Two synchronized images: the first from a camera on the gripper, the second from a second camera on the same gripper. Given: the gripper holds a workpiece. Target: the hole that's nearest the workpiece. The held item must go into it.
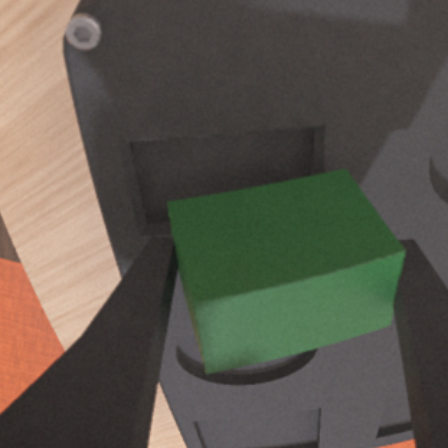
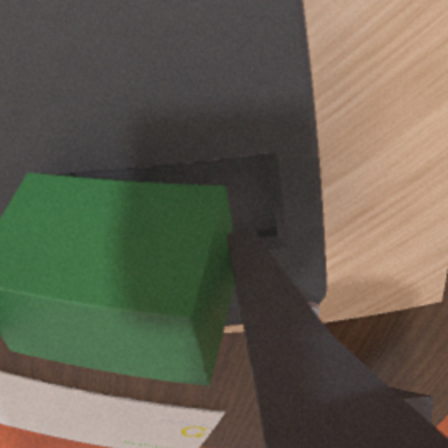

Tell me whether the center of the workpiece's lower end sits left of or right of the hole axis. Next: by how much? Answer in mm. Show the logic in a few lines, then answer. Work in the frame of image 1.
Leading end at [260, 226], hole at [226, 185]
Gap along the axis ≈ 7.1 mm
Pushed straight in, it lands at [257, 204]
Its miss has a component of 27.8 px right
Scale that way ≈ 4.57 px/mm
Offset = 27.8 / 4.57 = 6.1 mm
Answer: 6.1 mm right

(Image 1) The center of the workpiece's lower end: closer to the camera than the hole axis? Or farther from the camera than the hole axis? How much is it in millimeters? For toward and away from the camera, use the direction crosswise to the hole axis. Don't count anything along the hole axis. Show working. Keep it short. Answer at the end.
Image 1: leading end at [260, 226], hole at [226, 185]
Image 2: leading end at [134, 222], hole at [176, 215]
Let g be the gap along the axis, d the offset away from image 1's camera, and s the offset to the right in image 1
s ≈ 6.1 mm
In image 1 it looks 9.5 mm out along the axis: 0.66 g + 0.75 d - 0.03 s = 9.5
In image 2 it looks 2.1 mm out along the axis: 0.74 g - 0.65 d + 0.19 s = 2.1
Solving: g = 7.1 mm, d = 6.7 mm
Answer: 6.7 mm farther

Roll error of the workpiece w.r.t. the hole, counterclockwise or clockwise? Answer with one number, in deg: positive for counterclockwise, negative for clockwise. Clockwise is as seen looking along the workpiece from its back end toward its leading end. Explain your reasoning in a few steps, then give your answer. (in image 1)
Across its leading end, its midline runs from [173, 241] to [342, 207]
Matched to the hole, that would run from [173, 243] to [342, 206]
So it's rolled about 2° clockwise
Answer: -2

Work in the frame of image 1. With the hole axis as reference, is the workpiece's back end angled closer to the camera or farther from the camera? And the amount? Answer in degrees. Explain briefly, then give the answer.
Leading end at [260, 226]
20 mm back along its center line: [291, 293]
If it were straight, that would be at [273, 297]
The difference has a component of 0.8 px closer to the camera
At about 3.07 px/mm, that's 0.8 / 3.07 = 0.3 mm
Its back end leans asin(0.3 / 20) = 1° that way, so its leading end points farther from the camera
Answer: 1° closer

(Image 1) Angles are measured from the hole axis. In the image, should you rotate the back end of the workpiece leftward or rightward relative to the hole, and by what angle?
Leftward, 10°

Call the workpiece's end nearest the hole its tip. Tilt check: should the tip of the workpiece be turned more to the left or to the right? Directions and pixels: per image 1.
right

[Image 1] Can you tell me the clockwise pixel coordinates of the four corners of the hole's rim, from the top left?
[128, 147], [315, 132], [314, 215], [146, 229]

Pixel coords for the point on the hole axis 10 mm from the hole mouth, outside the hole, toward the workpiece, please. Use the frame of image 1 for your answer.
[229, 217]

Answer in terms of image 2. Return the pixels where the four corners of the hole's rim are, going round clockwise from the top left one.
[67, 179], [266, 160], [278, 242], [99, 256]

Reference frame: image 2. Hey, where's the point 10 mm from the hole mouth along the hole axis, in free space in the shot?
[172, 252]

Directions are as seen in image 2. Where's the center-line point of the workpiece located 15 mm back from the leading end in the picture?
[109, 284]

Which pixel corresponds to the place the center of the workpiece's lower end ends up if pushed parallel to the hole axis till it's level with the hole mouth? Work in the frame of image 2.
[138, 195]
